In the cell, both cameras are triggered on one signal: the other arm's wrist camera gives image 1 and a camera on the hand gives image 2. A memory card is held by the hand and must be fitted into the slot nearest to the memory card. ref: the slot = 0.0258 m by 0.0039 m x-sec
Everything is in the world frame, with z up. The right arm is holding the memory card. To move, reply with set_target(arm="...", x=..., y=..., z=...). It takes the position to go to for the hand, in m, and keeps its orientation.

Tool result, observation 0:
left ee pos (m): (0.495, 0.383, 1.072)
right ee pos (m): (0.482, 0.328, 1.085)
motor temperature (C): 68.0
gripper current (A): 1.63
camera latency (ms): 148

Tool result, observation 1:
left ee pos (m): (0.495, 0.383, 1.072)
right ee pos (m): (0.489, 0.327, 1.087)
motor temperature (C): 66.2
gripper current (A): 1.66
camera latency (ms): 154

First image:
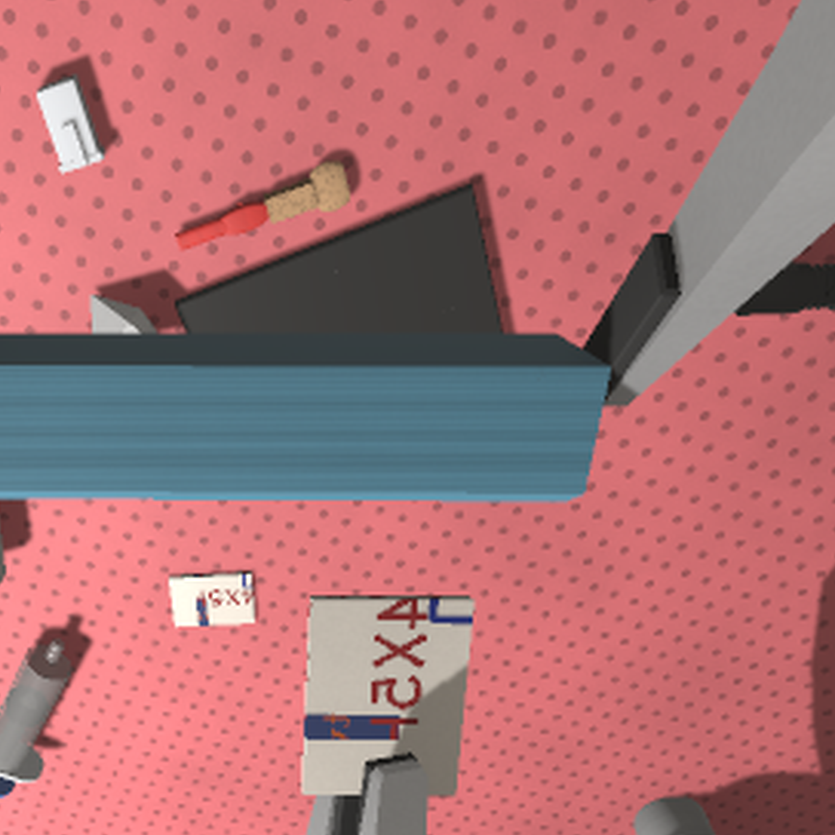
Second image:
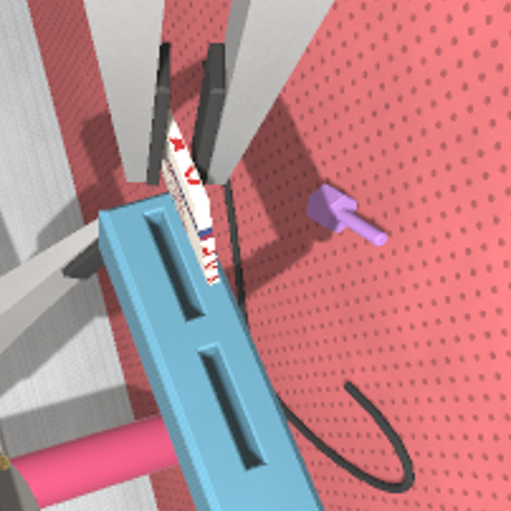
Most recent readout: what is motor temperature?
66.2 C
